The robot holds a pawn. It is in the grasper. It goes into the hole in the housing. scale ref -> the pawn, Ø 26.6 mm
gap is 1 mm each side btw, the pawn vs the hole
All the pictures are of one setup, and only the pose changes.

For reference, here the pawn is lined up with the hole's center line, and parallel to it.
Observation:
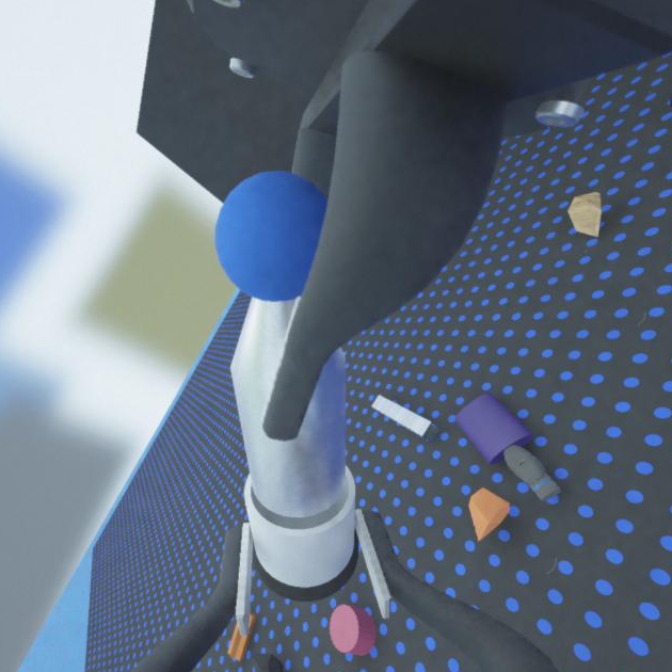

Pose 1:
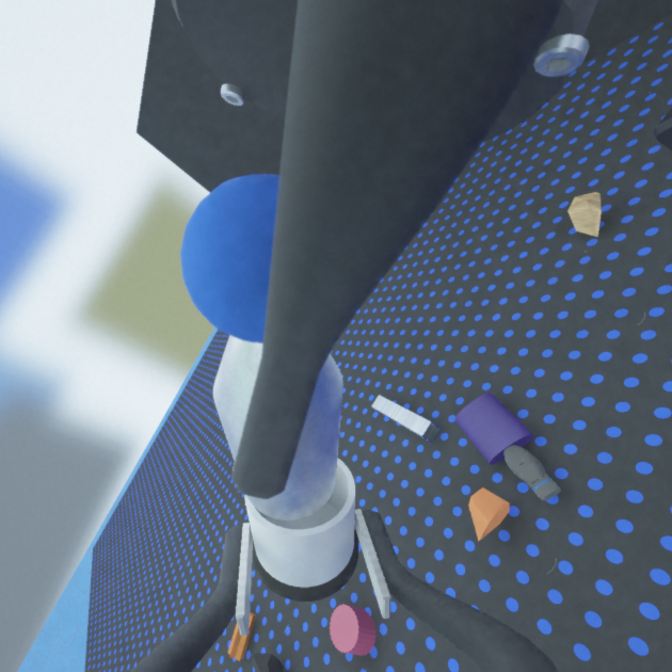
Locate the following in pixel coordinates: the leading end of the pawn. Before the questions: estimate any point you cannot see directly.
(288, 473)

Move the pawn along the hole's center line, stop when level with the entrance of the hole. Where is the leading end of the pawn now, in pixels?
(290, 485)

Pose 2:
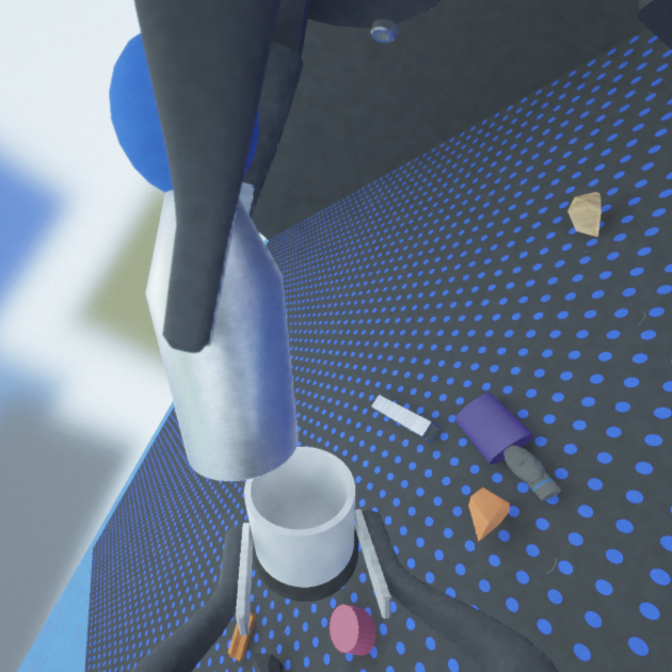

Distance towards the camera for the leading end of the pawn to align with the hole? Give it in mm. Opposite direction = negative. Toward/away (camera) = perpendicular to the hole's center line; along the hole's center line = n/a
-6

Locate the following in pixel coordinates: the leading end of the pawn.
(243, 443)

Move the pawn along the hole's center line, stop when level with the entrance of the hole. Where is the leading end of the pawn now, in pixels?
(255, 509)

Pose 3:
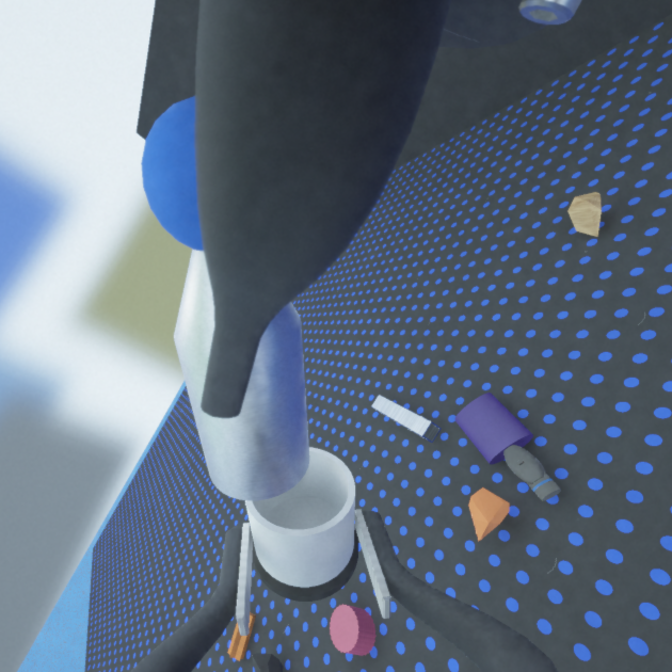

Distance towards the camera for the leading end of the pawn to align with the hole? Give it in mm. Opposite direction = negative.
-2

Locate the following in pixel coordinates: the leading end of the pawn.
(259, 460)

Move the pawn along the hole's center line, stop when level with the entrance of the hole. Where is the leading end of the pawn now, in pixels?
(265, 496)

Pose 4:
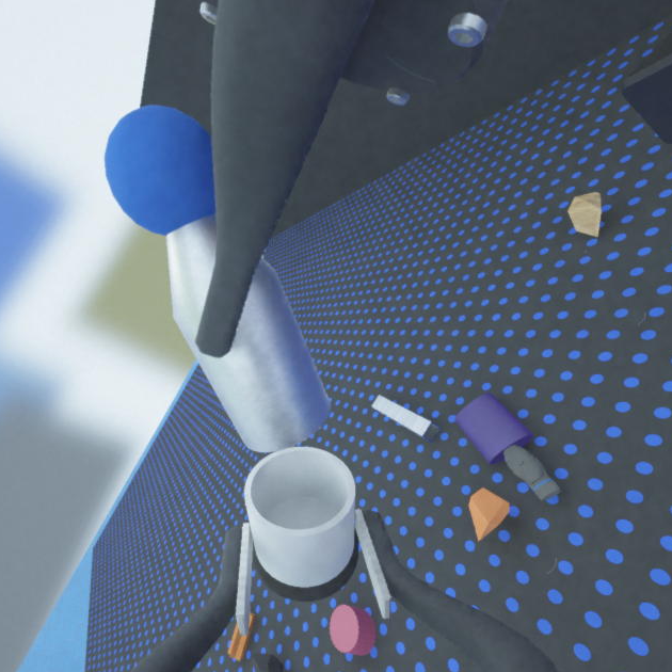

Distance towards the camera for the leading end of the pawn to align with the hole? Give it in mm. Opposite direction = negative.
6

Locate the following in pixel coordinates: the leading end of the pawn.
(286, 420)

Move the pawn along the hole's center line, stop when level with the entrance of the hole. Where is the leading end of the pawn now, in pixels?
(291, 469)

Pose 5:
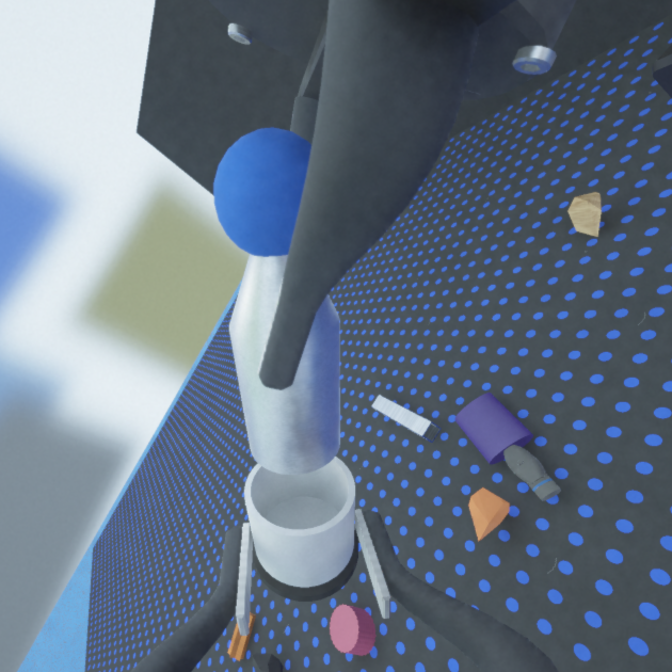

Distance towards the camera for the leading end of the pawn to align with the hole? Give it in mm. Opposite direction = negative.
8

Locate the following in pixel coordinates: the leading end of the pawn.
(294, 441)

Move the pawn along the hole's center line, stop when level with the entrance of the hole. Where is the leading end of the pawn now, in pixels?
(297, 466)

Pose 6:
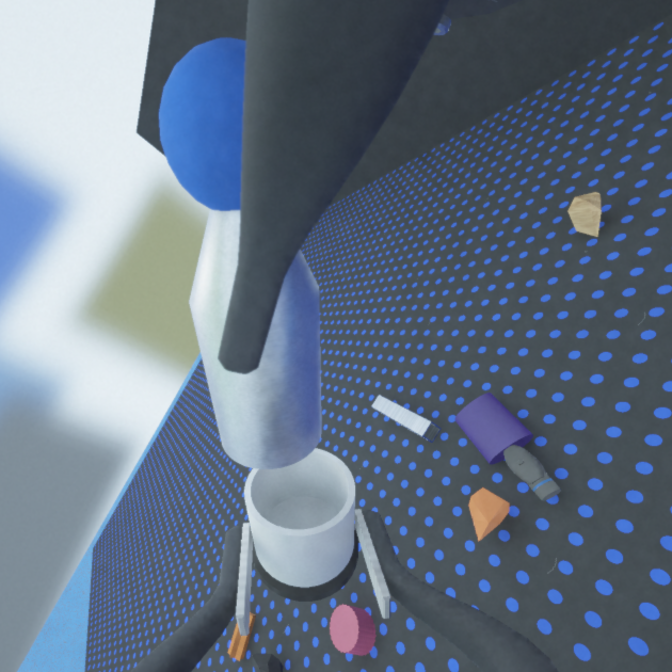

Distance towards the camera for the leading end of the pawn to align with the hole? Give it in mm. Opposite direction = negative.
1

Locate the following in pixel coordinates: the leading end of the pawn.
(271, 431)

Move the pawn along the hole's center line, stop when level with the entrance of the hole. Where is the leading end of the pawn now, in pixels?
(278, 484)

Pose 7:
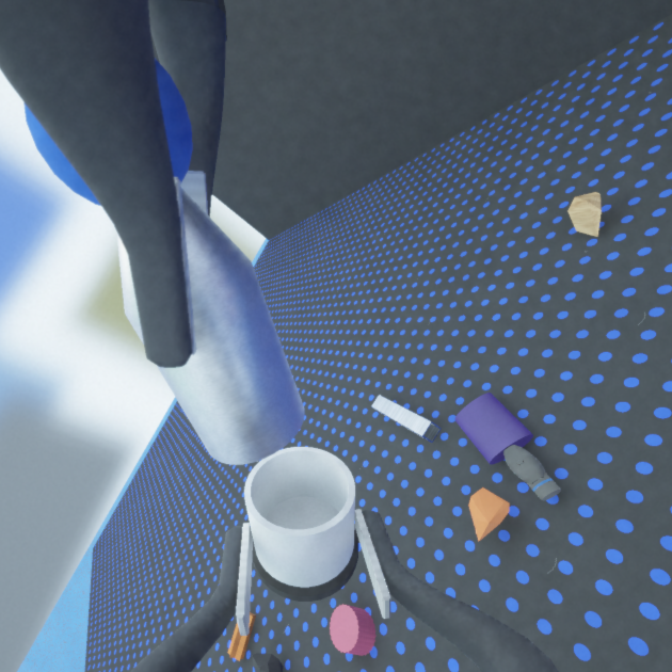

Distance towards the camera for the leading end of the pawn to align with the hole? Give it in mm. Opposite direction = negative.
0

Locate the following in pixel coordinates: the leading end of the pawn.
(255, 424)

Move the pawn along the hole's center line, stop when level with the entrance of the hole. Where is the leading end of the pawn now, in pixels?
(265, 490)
